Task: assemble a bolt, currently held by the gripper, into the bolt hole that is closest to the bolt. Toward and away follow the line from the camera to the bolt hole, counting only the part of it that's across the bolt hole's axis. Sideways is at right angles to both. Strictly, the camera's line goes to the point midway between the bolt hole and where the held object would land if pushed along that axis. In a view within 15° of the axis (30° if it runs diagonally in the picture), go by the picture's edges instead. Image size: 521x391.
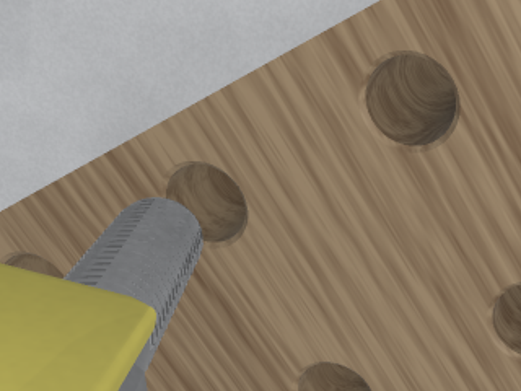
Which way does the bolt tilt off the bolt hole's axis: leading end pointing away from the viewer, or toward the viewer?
away
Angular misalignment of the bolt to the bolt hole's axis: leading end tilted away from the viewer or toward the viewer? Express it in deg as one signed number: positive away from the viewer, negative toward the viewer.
+21
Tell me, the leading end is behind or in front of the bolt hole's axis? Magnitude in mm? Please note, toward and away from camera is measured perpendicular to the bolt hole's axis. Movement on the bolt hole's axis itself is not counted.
0.2 mm behind
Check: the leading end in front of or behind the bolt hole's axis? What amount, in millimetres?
0.2 mm behind
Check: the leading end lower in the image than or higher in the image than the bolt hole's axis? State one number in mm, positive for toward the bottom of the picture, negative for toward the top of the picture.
-0.3
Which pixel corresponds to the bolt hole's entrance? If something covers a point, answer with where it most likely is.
(203, 205)
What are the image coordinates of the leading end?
(159, 236)
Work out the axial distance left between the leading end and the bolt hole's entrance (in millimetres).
11.5
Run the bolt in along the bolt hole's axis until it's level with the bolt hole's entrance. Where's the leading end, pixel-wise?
(201, 205)
